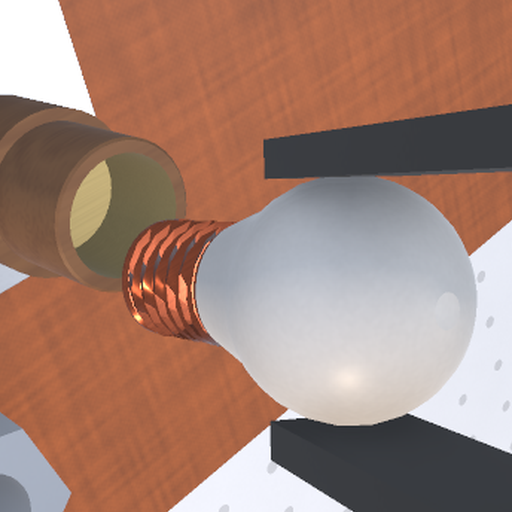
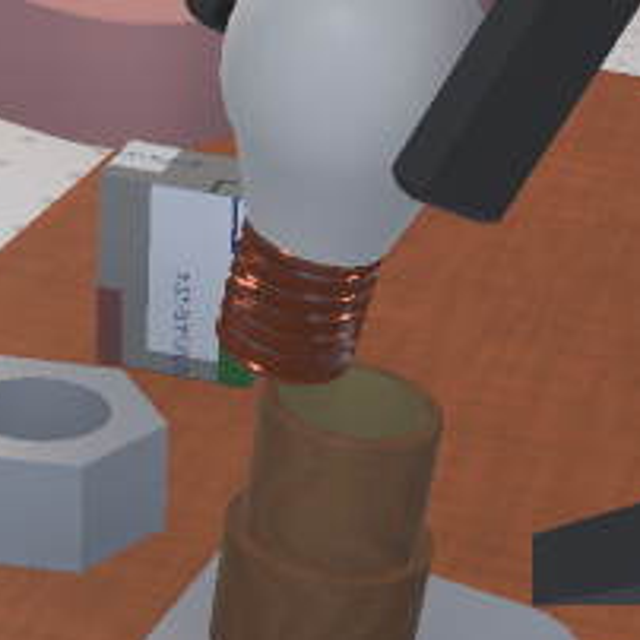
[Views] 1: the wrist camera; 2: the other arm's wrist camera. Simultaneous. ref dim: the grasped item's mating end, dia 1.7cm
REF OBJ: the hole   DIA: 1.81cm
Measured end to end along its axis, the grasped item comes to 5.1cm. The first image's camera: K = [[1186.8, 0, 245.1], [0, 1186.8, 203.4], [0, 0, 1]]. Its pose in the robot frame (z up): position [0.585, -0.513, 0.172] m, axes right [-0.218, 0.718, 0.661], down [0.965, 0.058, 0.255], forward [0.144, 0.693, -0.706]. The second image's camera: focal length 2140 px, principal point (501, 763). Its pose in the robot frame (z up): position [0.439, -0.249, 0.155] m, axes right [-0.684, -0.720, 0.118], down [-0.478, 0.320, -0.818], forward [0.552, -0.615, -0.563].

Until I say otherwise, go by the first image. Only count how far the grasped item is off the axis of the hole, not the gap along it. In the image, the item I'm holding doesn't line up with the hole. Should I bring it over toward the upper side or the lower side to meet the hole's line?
upper
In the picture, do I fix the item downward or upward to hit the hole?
Fix it upward in the picture.
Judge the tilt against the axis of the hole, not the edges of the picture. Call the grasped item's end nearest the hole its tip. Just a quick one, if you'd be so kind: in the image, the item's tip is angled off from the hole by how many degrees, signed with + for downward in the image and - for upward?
+8.5°
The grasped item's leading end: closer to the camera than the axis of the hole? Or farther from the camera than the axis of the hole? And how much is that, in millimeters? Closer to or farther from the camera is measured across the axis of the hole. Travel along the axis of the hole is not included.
Farther, 7.3 mm
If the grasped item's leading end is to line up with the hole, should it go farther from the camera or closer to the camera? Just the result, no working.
Closer
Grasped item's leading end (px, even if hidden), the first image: (166, 276)
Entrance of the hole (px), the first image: (124, 215)
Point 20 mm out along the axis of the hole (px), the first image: (212, 245)
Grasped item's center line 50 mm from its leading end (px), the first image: (442, 310)
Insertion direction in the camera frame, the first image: [-0.64, -0.18, 0.74]
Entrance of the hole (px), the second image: (353, 401)
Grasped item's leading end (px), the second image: (283, 347)
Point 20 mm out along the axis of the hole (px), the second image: (381, 246)
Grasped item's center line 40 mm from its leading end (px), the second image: (369, 39)
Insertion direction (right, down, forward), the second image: [-0.20, 0.79, 0.57]
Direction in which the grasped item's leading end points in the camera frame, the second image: [-0.30, 0.70, 0.65]
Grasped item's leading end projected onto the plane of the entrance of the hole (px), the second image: (277, 381)
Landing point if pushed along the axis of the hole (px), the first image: (148, 269)
